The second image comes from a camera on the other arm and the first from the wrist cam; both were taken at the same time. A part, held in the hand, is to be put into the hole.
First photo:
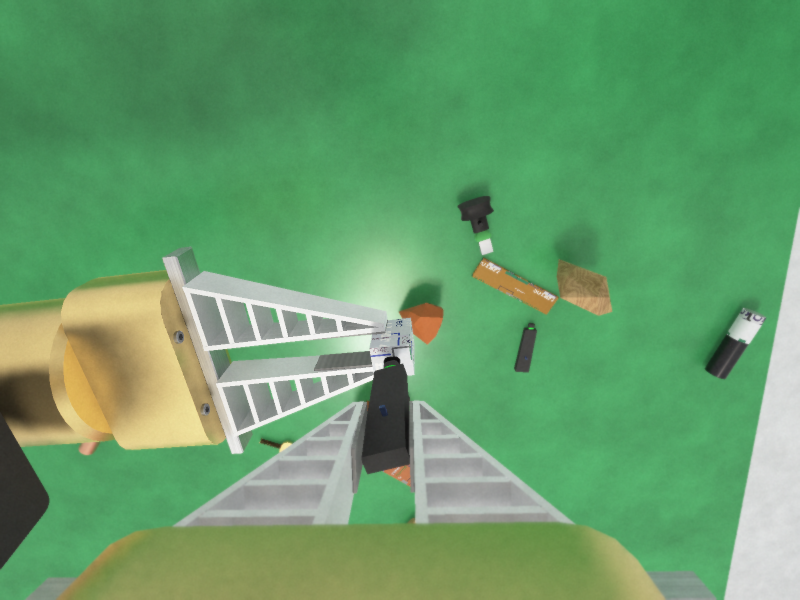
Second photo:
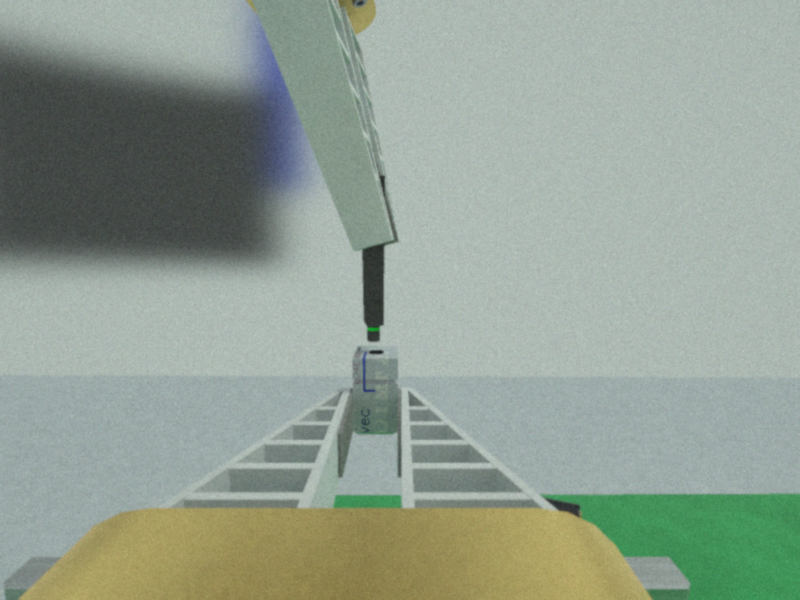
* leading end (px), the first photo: (391, 365)
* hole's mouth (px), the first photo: (392, 361)
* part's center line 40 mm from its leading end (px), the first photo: (387, 438)
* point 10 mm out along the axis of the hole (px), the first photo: (390, 376)
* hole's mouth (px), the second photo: (376, 352)
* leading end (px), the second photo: (373, 340)
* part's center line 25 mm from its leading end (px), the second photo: (372, 259)
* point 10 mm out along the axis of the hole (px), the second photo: (376, 320)
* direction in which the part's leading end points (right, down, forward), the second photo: [0.00, 0.99, 0.10]
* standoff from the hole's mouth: 3.7 mm
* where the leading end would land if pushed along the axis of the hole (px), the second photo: (373, 352)
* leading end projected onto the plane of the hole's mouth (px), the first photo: (391, 359)
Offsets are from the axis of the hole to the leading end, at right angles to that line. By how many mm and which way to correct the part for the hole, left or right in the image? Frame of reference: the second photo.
0.9 mm right
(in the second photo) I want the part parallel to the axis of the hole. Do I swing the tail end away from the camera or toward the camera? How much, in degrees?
toward, 1.4°
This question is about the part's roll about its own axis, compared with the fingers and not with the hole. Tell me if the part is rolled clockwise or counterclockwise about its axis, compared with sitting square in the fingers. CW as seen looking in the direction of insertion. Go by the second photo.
counterclockwise
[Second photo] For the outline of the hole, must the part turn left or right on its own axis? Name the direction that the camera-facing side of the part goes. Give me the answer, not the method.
left
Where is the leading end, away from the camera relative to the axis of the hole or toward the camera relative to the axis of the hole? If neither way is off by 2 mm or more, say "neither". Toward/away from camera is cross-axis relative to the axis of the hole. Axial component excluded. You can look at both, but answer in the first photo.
neither
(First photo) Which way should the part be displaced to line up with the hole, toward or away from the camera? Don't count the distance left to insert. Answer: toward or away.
away
